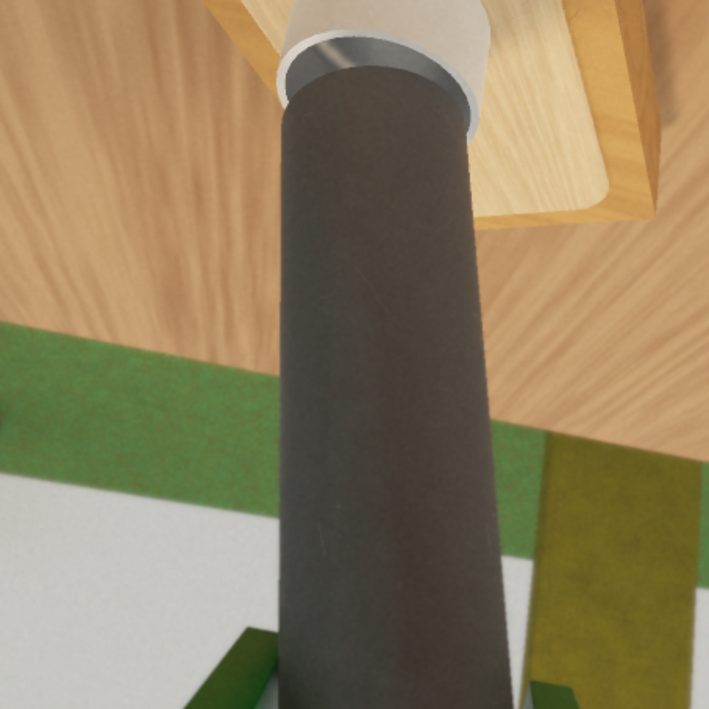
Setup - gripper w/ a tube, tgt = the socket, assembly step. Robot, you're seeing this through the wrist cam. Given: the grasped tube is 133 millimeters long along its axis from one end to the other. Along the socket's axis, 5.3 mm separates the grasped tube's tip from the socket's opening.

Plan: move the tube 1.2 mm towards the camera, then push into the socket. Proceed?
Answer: No. Tilt the tube's tail end 10° left and 5° away from the camera, pivoting on its tip. Then make that move, and guide it straight in.
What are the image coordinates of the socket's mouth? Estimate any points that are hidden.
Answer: [378, 107]
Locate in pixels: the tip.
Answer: [374, 135]
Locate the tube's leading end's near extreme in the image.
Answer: [385, 66]
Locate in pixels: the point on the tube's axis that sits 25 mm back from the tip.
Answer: [379, 251]
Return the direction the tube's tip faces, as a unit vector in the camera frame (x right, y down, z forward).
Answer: [-0.07, -0.94, 0.33]
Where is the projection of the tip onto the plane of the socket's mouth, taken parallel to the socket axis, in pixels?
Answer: [379, 111]
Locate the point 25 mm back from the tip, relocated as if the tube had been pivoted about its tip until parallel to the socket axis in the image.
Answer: [353, 254]
